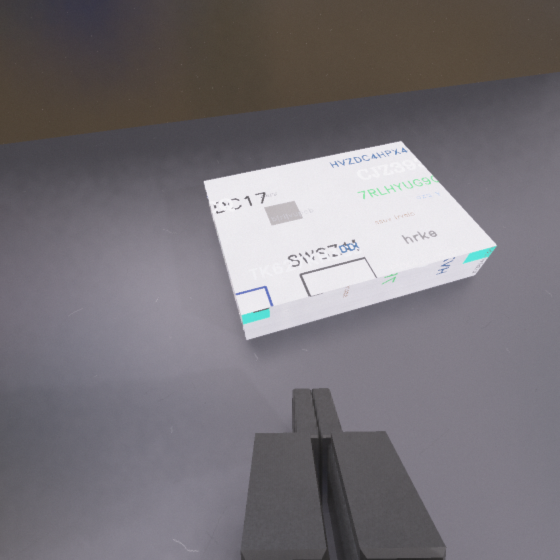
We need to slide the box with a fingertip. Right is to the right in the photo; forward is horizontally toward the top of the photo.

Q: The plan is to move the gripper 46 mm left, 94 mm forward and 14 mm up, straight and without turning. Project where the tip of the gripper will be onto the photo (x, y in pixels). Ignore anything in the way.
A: (211, 213)

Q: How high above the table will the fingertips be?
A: 31 mm

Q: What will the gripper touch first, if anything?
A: The box

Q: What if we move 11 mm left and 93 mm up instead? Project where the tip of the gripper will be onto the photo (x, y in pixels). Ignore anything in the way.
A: (275, 254)

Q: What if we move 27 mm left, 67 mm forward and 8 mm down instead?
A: (249, 283)

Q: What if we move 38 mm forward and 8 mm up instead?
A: (307, 318)

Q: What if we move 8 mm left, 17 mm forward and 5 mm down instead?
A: (287, 378)

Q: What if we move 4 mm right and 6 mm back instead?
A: (323, 436)

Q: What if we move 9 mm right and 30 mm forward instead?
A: (328, 344)
